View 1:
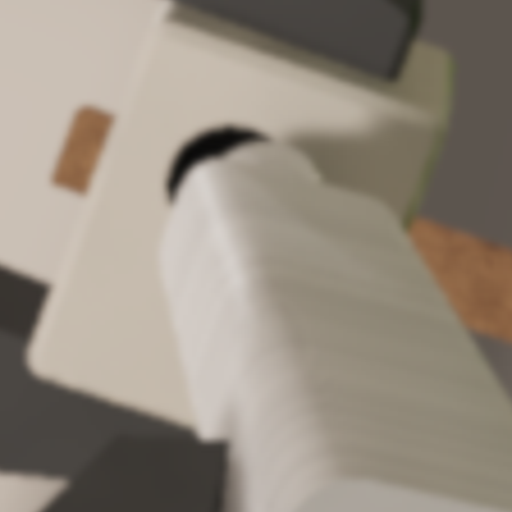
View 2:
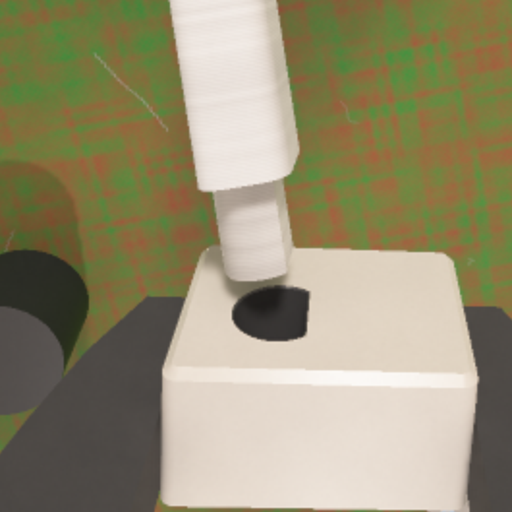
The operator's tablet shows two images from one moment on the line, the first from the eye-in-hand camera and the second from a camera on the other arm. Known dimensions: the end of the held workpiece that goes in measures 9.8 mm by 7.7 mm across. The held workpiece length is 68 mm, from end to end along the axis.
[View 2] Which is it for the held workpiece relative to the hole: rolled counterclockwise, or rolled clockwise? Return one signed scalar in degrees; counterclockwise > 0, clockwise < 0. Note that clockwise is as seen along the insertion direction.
0
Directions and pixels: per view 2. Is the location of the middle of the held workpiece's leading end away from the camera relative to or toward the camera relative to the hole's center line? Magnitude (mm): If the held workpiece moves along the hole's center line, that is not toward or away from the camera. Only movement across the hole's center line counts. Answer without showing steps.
away, 3 mm
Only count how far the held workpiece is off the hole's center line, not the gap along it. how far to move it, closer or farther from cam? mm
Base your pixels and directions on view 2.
closer, 3 mm
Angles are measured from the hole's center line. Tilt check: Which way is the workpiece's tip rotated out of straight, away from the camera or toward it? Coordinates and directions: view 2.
The tip is rotated 12° toward the camera.
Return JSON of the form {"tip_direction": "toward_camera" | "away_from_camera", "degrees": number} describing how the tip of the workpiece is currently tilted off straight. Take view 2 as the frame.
{"tip_direction": "toward_camera", "degrees": 12}
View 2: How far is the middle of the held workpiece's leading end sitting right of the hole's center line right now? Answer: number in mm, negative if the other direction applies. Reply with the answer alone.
-2
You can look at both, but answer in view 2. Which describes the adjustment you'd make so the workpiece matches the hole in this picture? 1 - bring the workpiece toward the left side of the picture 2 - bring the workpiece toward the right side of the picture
2
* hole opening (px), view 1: (231, 186)
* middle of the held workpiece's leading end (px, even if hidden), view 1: (262, 199)
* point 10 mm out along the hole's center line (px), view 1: (212, 240)
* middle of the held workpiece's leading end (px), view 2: (267, 265)
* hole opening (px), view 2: (279, 311)
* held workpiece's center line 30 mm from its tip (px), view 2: (228, 14)
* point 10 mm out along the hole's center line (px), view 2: (282, 232)
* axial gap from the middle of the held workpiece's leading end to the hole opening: 4 mm
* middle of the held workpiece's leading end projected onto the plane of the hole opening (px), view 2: (265, 298)
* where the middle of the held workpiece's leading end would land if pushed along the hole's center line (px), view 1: (269, 177)
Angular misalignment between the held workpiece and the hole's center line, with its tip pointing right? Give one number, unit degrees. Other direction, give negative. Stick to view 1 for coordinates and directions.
-12
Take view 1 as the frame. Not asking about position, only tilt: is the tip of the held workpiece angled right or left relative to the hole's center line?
left
